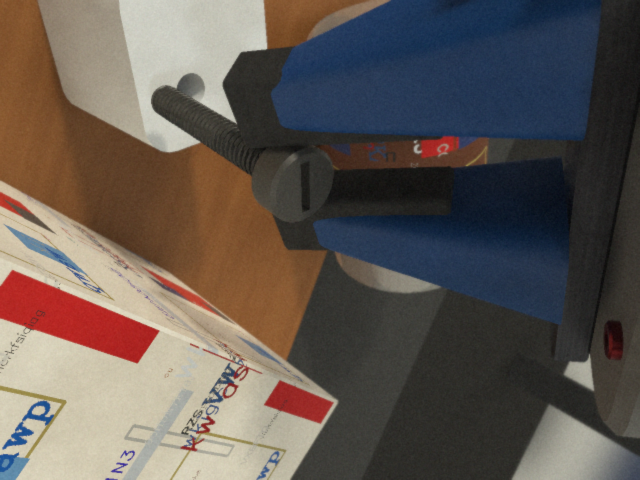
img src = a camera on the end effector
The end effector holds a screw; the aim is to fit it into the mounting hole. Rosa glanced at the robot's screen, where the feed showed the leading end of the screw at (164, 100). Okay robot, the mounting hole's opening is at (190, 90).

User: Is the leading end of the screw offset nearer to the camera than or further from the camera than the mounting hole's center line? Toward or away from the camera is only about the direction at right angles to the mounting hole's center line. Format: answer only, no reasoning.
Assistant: nearer
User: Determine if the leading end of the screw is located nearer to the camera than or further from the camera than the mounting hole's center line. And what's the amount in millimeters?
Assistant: nearer, 9.5 mm
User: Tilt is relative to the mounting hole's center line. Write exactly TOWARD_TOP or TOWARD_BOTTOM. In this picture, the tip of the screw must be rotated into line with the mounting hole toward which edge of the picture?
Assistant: TOWARD_BOTTOM
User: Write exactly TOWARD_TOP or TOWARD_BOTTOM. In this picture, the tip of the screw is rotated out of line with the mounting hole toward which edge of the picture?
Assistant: TOWARD_TOP
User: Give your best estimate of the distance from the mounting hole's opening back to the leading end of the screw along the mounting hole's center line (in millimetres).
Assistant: 6.6 mm
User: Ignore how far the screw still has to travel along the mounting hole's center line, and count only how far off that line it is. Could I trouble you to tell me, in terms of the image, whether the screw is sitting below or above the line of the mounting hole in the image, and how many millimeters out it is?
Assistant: Below, 3.7 mm
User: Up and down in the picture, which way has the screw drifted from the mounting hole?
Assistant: Down
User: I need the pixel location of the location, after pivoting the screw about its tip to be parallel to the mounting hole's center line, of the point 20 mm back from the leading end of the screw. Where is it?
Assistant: (228, 127)
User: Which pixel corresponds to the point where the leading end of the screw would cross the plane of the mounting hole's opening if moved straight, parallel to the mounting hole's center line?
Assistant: (146, 92)
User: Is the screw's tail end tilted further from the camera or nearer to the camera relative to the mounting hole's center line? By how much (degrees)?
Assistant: nearer, 4°
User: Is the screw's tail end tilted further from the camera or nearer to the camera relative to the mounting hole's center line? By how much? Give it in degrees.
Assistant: nearer, 4°
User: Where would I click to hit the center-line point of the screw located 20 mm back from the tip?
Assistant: (219, 133)
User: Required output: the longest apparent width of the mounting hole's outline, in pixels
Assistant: 34 px
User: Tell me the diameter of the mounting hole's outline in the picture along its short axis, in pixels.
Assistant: 28 px
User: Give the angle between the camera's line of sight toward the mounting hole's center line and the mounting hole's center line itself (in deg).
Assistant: 35°
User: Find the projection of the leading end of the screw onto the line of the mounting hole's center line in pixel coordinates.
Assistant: (209, 97)
